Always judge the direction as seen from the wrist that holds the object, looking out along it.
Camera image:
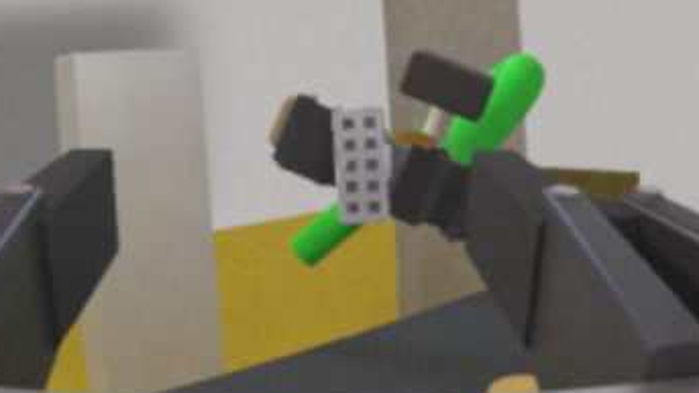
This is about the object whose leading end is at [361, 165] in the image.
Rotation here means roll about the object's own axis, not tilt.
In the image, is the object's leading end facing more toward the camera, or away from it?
toward

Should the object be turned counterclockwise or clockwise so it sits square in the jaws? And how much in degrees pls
26° counterclockwise

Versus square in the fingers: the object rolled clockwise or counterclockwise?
clockwise
